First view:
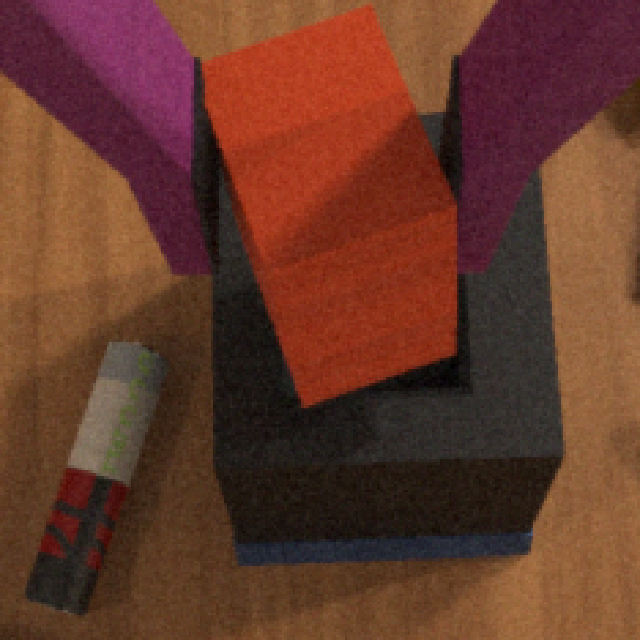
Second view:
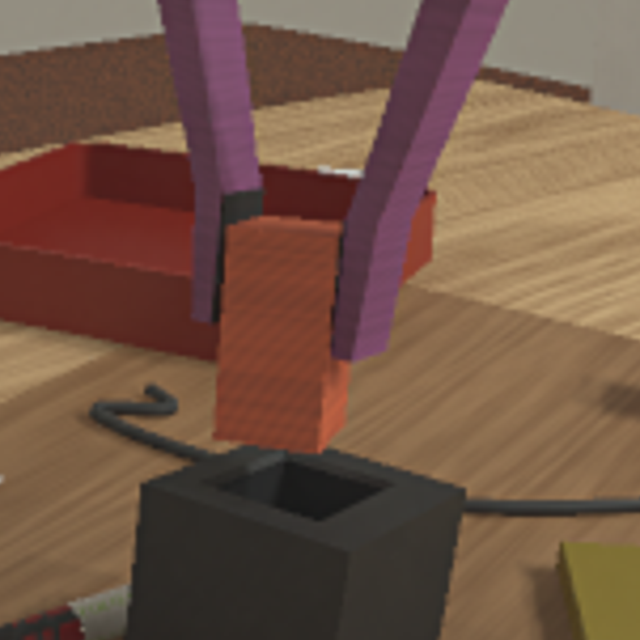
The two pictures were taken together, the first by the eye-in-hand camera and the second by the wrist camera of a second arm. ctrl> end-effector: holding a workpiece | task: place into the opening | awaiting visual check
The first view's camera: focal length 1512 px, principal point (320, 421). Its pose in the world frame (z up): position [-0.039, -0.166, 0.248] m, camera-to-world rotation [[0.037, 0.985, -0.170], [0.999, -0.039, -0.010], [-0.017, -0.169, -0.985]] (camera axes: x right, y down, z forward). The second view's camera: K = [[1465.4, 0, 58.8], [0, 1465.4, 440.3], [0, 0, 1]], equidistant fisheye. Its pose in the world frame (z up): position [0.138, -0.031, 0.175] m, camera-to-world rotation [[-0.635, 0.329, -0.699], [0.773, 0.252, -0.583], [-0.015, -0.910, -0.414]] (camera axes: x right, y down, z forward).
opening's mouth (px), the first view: (364, 285)
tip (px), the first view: (345, 292)
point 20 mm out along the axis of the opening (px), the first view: (365, 221)
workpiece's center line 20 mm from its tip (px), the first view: (334, 222)
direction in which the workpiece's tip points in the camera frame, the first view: [0.08, 0.33, 0.94]
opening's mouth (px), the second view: (300, 483)
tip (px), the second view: (280, 432)
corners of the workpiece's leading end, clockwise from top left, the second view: (212, 439), (247, 411), (344, 425), (317, 454)
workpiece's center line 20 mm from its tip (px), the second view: (289, 331)
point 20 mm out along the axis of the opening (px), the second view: (313, 387)
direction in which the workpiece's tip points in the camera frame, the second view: [-0.05, 0.97, 0.26]
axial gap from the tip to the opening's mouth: 1.12 cm
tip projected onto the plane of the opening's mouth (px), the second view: (273, 485)
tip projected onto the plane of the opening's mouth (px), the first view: (346, 324)
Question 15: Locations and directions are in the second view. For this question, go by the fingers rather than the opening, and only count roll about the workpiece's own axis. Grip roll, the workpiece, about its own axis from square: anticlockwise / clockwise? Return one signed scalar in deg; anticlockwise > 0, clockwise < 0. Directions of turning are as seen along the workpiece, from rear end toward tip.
+18.7
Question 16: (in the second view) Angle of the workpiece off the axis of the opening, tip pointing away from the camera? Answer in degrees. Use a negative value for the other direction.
-2.7
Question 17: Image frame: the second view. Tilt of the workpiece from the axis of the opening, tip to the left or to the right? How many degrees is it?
2.4 degrees right
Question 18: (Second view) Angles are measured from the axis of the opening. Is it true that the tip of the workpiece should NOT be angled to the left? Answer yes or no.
no
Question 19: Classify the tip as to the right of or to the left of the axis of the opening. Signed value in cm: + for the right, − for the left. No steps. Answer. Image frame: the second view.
-0.52
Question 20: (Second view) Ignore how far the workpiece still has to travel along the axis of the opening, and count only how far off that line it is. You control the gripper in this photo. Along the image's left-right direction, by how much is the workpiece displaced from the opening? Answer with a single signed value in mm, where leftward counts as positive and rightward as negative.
+5.2 mm
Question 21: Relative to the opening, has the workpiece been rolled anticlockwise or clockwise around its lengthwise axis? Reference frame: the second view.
anticlockwise
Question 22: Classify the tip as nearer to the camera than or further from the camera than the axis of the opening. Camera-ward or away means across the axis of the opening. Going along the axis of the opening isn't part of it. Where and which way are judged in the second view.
nearer
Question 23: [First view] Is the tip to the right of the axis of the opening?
no
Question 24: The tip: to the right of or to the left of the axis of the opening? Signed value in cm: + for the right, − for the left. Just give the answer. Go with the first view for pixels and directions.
-0.25
